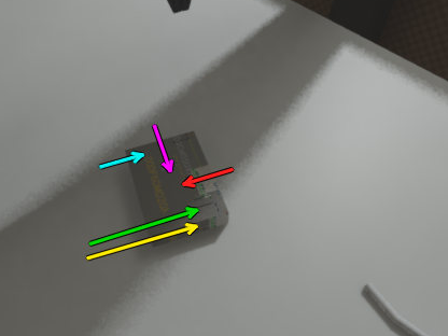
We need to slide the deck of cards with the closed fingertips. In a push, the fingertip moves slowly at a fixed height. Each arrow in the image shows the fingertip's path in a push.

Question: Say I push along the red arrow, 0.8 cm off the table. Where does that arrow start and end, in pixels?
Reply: From [232, 169] to [184, 184]

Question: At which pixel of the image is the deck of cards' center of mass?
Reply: [174, 185]

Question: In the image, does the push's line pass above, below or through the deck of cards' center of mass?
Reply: Through it

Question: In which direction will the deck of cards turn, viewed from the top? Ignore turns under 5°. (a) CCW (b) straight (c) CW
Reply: b
